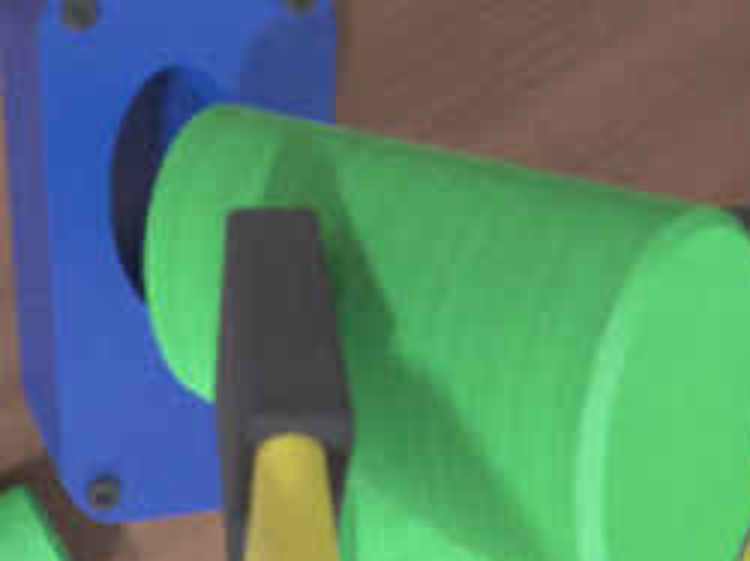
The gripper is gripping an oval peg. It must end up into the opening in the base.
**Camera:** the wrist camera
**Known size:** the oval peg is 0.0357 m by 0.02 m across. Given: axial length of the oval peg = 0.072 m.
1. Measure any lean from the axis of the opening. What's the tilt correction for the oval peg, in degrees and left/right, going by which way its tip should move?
13° right

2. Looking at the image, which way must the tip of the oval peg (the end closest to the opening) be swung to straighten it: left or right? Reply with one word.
right

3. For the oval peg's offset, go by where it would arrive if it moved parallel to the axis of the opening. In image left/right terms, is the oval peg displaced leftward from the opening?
Yes

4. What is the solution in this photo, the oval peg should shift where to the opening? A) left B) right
B

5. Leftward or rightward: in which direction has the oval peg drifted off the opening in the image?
Leftward

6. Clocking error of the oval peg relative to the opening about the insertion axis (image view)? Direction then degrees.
CW 3 deg

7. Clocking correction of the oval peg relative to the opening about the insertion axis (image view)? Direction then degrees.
CCW 3 deg
